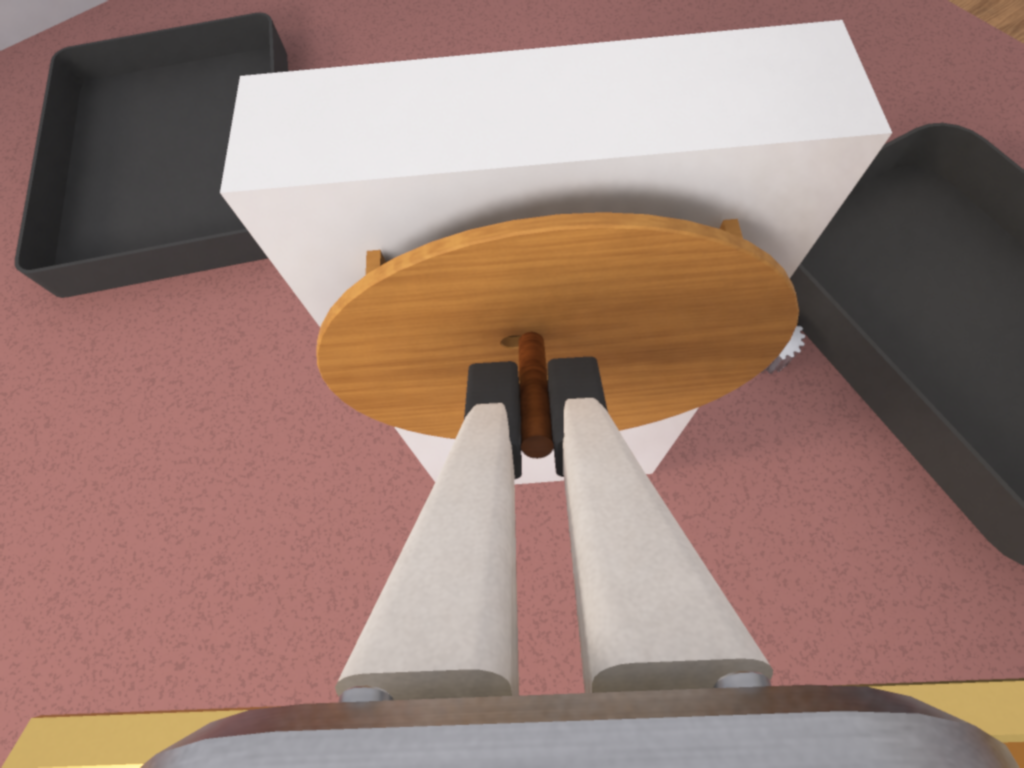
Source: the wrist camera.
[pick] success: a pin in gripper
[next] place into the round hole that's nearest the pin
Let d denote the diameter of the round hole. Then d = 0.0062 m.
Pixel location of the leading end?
(531, 342)
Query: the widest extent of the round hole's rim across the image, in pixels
26 px
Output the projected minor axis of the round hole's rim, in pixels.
12 px
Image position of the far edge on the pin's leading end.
(531, 353)
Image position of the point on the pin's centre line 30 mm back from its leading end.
(536, 433)
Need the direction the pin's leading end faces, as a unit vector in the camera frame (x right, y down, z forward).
[-0.01, -0.62, 0.78]
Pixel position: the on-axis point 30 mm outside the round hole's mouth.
(524, 467)
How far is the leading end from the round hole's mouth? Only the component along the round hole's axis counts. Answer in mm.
2 mm
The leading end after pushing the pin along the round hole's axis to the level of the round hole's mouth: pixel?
(530, 336)
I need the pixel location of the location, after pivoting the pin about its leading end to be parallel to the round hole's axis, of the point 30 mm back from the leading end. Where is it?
(542, 470)
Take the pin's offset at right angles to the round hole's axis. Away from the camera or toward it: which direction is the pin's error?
Toward the camera.
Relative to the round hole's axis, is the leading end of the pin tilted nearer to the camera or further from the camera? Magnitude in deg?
further, 28 degrees
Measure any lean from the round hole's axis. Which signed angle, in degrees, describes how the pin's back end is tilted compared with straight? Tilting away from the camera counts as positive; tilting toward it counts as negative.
-28°
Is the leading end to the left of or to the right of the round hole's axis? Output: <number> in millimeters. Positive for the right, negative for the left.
4
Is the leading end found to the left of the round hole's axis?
no
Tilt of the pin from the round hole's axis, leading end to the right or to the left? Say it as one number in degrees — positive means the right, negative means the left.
1
